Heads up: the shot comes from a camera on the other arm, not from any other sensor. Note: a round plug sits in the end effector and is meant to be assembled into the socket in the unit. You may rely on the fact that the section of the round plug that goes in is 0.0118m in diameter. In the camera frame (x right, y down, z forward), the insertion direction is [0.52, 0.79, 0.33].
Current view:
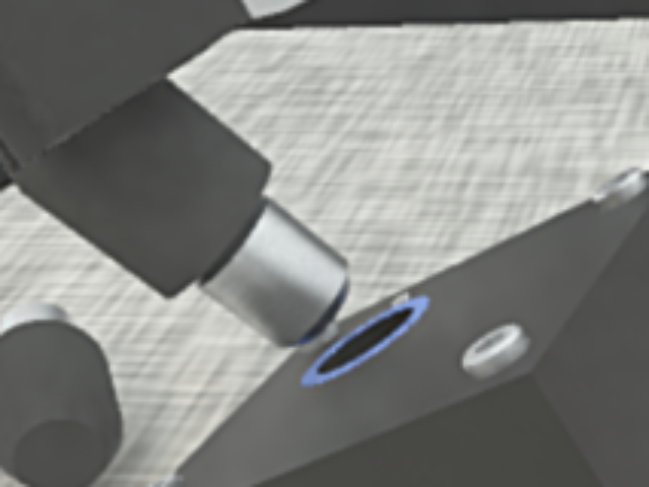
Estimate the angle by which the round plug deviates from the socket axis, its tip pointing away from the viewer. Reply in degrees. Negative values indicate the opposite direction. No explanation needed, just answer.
+8.1
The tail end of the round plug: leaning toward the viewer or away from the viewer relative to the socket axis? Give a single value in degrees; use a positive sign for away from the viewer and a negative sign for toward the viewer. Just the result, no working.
-8.1
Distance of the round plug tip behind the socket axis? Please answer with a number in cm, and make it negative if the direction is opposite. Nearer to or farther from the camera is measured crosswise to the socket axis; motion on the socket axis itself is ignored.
+0.3
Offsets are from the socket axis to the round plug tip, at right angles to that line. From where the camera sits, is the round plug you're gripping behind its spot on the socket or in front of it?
Behind
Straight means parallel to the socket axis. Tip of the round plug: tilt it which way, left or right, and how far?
17.1° to the left
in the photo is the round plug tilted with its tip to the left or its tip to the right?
right
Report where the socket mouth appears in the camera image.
(365, 340)
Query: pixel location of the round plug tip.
(324, 312)
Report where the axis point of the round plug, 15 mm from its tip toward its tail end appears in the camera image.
(209, 223)
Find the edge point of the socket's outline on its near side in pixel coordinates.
(372, 350)
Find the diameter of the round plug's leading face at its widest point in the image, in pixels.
78
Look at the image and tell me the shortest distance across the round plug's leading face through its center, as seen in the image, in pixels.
22
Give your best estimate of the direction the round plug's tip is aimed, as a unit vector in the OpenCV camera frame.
[0.71, 0.54, 0.45]
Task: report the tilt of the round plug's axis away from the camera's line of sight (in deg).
73.6
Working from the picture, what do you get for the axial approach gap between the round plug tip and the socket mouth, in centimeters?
0.4
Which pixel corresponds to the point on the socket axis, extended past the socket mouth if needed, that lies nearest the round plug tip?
(342, 307)
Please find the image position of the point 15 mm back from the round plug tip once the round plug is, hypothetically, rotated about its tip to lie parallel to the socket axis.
(240, 191)
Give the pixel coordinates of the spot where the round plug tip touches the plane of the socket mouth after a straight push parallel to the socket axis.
(347, 345)
